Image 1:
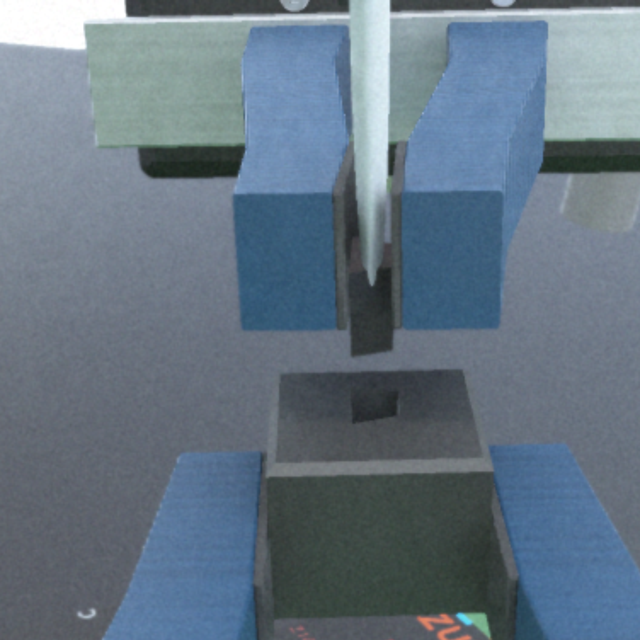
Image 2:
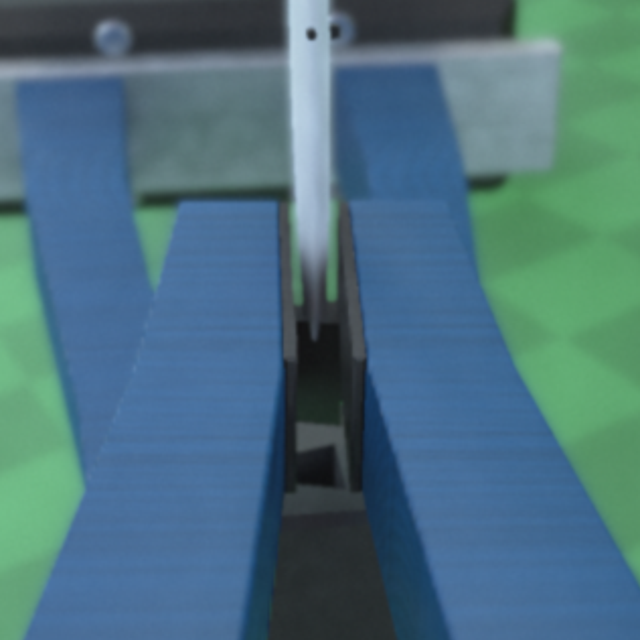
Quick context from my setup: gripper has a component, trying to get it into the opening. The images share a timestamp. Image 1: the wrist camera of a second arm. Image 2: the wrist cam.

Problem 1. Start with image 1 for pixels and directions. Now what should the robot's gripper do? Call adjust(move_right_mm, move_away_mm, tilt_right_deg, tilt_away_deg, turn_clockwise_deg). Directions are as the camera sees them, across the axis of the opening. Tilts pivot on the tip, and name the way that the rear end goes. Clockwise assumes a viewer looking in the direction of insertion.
adjust(0.2, -1.3, 0, 8, -5)
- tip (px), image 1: [373, 339]
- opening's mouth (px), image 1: [375, 404]
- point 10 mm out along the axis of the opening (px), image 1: [374, 303]
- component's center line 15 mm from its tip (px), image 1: [371, 186]
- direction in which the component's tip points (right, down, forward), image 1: [0.01, 0.78, 0.63]
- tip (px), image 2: [316, 412]
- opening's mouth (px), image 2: [314, 467]
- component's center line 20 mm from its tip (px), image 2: [312, 170]
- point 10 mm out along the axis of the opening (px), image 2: [312, 361]
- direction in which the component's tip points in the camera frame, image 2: [0.01, 0.95, 0.30]
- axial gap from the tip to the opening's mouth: 6.0 mm
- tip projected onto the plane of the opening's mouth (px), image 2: [317, 475]
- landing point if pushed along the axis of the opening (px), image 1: [373, 397]

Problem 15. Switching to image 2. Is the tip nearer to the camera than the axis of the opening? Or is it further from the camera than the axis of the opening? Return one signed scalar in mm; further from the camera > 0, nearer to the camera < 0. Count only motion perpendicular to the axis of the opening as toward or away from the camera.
-1.3

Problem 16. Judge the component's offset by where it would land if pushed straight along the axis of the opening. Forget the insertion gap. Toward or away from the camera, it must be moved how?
Away from the camera
